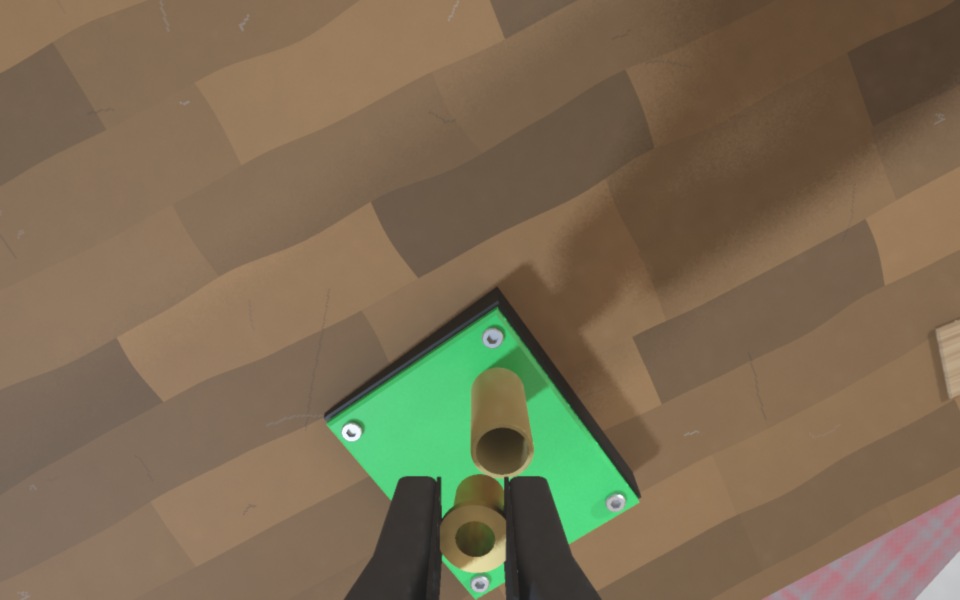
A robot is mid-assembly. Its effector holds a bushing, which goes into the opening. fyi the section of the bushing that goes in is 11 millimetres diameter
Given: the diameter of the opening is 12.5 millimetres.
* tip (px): (480, 497)
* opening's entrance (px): (502, 451)
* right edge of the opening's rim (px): (528, 450)
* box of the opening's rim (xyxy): [475, 427, 528, 474]
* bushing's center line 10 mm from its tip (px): (477, 521)
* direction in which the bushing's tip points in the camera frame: [0.07, -0.22, 0.97]
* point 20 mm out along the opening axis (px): (506, 499)
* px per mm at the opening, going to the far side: 3.8
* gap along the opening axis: 1.33 cm
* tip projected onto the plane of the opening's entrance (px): (479, 465)
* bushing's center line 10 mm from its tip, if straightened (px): (480, 524)
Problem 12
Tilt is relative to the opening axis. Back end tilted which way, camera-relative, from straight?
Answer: Toward the camera.
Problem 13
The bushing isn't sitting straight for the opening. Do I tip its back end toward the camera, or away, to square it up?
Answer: Away
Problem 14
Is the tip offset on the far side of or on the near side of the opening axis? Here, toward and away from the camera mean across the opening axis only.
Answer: far side
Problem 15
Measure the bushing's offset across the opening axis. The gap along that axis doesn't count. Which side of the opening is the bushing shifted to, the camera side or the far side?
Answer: The far side, 3.5 mm.
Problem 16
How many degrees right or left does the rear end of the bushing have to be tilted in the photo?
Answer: 4° right.
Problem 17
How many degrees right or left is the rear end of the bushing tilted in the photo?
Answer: 4° left.
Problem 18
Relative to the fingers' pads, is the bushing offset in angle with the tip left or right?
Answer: right
